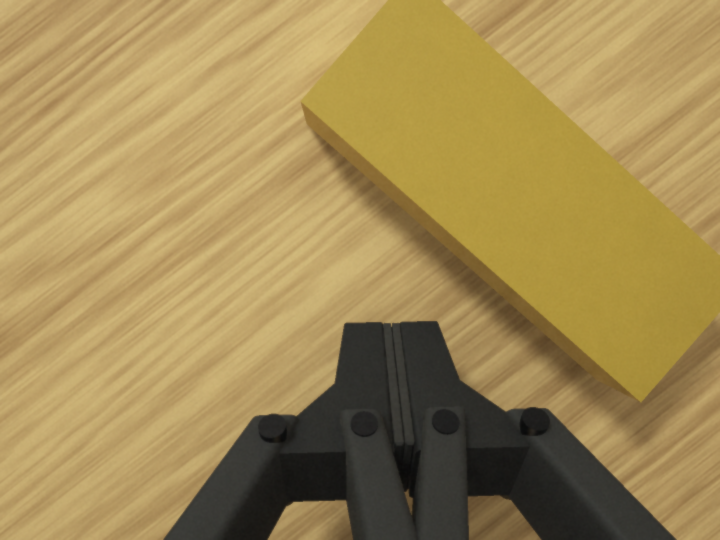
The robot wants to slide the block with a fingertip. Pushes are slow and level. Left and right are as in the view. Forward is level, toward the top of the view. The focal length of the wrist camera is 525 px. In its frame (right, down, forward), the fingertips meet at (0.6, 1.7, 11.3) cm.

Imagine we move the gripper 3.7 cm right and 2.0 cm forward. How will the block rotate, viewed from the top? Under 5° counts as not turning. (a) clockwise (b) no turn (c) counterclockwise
c

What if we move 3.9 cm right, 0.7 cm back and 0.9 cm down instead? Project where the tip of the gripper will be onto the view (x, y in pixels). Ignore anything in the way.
(551, 372)
